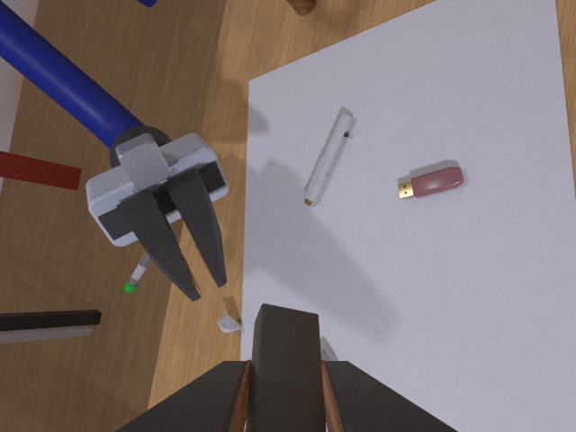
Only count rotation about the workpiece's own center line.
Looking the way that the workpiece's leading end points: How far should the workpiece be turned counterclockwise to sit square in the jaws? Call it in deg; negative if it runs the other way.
+16
